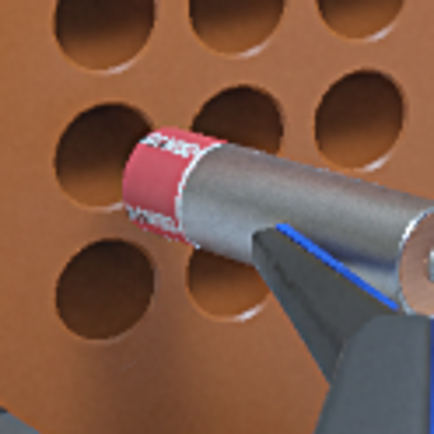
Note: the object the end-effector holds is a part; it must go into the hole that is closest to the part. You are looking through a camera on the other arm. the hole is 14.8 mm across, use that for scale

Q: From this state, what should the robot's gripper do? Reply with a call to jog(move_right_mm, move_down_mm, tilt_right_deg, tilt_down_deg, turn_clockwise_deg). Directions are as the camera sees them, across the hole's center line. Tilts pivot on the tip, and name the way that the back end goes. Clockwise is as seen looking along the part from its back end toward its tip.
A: jog(-3.3, -0.3, -18, 2, 0)
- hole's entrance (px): (107, 157)
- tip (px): (160, 179)
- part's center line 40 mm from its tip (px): (376, 244)
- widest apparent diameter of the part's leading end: 107 px
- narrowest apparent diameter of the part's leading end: 76 px
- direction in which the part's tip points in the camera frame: [-0.74, -0.14, 0.66]
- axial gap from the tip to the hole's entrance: 11.0 mm
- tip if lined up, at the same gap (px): (138, 181)
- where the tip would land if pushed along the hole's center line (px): (129, 155)
